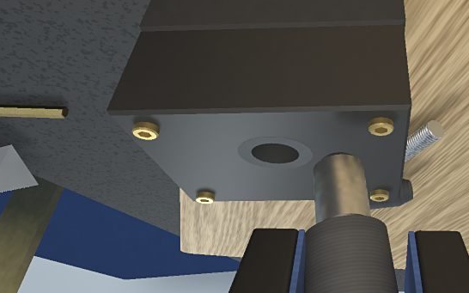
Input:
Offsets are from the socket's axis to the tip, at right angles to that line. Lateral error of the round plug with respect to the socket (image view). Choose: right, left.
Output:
Right
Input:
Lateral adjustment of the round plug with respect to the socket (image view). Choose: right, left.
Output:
Left
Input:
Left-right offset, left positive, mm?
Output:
-12.6 mm
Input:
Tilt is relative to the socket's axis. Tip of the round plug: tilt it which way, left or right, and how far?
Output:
6° to the right
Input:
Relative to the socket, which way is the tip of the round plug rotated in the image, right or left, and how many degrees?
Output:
Left, 6 degrees
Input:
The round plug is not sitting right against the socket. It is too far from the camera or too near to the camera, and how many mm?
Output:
Too near to the camera, by 7.9 mm.
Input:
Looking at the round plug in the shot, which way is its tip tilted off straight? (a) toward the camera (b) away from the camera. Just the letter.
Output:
b
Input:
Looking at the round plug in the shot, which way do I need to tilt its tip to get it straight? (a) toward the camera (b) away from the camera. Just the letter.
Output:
a
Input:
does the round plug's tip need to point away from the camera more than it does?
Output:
no
